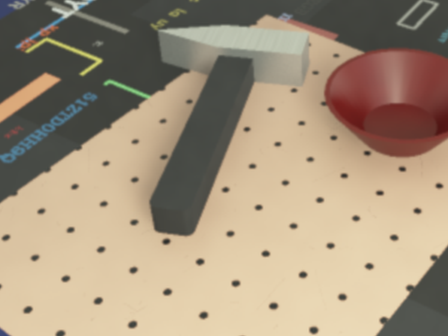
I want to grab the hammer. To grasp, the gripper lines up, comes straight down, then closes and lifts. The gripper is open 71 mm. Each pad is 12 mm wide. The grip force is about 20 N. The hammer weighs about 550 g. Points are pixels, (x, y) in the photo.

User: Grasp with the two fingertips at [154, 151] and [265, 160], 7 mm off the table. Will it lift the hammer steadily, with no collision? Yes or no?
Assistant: No
